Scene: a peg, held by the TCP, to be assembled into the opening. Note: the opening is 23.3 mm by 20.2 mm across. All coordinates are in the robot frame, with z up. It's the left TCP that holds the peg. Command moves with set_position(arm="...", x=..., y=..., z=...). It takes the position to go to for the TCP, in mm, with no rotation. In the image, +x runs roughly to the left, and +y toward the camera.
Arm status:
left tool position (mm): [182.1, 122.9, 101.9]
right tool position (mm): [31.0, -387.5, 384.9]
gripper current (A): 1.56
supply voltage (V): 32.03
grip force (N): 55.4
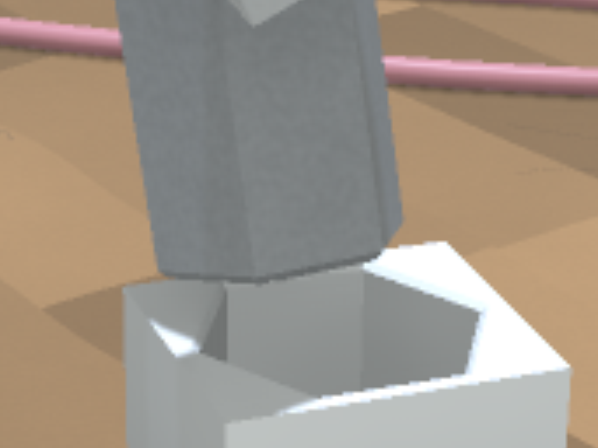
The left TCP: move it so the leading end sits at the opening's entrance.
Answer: set_position(arm="left", x=177.8, y=126.0, z=97.3)
